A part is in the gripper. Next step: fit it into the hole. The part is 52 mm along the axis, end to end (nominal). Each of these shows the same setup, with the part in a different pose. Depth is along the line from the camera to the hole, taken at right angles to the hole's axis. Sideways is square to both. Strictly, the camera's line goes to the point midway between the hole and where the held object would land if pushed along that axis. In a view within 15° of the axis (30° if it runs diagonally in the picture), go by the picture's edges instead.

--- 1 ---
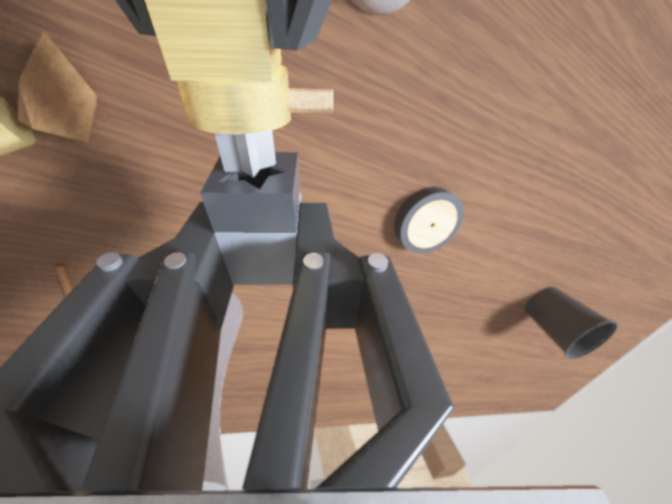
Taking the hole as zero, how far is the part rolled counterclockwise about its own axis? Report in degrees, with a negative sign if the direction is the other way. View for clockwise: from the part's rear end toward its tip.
0.0

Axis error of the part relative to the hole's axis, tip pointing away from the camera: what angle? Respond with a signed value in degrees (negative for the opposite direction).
-0.4

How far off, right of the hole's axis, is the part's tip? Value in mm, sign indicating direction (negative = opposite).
-0.7

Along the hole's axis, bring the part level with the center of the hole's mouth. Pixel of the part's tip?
[251, 170]

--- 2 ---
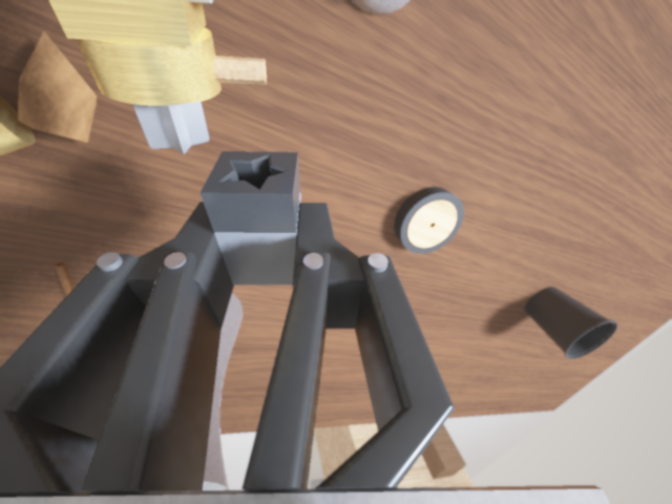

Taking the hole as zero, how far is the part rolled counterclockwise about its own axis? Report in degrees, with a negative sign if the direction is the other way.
6.9

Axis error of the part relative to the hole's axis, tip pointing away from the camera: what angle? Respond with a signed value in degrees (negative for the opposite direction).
4.5

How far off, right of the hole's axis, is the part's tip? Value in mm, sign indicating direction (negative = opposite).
-15.0

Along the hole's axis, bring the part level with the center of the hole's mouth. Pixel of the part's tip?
[191, 172]

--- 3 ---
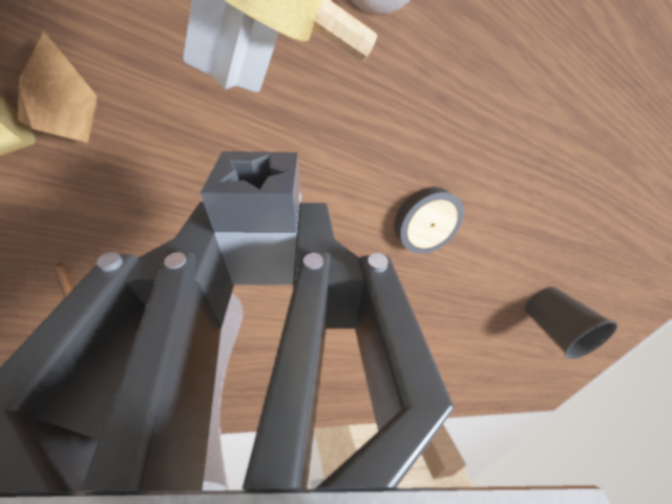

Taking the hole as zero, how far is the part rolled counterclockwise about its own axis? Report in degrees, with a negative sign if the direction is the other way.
-1.5

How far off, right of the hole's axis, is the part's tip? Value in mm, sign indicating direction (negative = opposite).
-2.4

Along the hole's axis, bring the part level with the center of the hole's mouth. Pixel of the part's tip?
[247, 189]

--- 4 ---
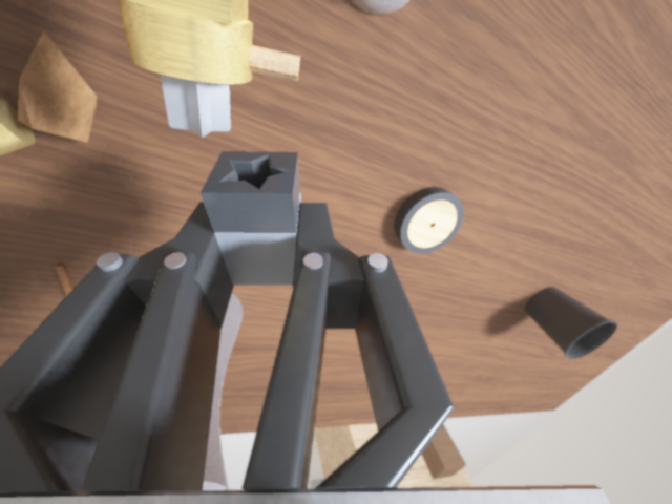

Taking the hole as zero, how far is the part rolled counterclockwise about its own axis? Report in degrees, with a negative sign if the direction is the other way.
1.1

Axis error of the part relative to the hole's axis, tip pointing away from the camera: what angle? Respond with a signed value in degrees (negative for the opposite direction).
-0.1

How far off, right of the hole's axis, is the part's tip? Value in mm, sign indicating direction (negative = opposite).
-9.7

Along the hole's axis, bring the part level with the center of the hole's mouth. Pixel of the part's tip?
[214, 170]

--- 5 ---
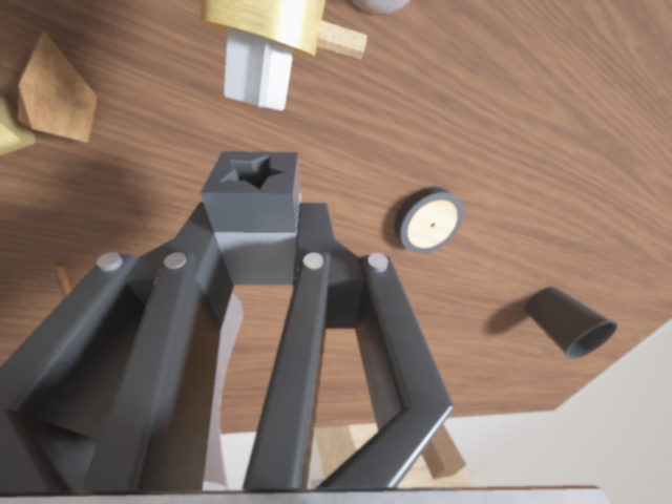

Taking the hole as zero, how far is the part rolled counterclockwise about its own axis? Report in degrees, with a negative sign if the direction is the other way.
0.5

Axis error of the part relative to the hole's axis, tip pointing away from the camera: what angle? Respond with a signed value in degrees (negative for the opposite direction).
-13.6

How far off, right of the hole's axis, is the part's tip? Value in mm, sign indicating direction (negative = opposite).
2.6

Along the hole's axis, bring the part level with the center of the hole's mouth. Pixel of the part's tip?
[264, 169]

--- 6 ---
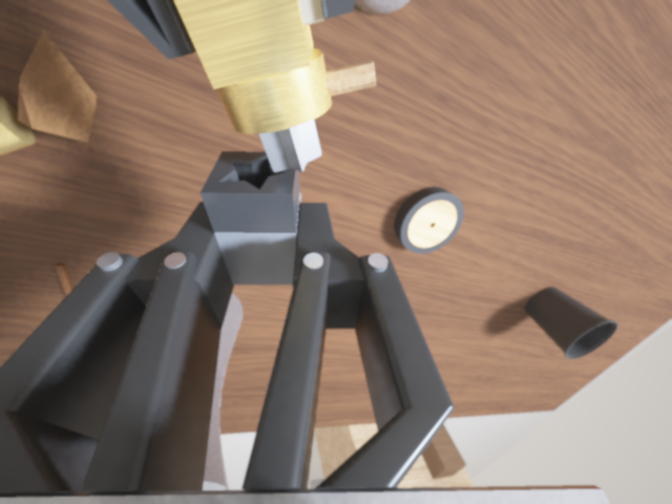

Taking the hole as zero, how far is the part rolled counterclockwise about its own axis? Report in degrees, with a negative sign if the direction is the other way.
0.0

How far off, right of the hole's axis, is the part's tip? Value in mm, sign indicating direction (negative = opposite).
10.9

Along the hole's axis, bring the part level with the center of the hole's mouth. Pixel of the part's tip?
[296, 172]
